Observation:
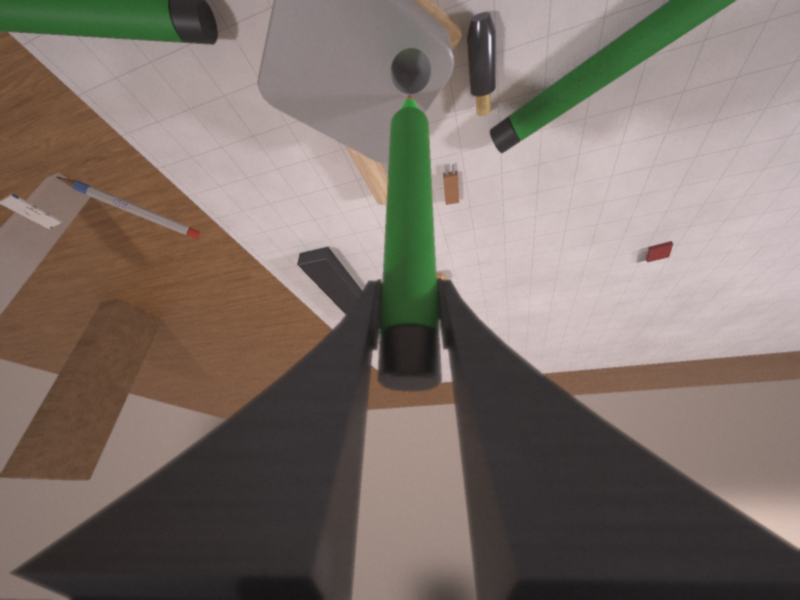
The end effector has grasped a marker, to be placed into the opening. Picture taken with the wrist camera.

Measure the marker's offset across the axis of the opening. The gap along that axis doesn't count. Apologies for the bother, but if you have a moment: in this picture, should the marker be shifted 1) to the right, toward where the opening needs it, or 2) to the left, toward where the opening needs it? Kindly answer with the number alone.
1

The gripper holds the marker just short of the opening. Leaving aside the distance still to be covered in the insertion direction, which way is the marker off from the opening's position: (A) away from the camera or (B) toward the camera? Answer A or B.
A

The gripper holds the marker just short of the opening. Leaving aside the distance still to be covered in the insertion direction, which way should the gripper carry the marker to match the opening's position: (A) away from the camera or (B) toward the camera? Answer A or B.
B

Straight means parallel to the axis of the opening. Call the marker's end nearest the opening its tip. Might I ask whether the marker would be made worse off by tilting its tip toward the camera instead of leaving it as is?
Yes

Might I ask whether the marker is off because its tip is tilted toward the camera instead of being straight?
Yes

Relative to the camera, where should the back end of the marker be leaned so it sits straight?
Toward the camera
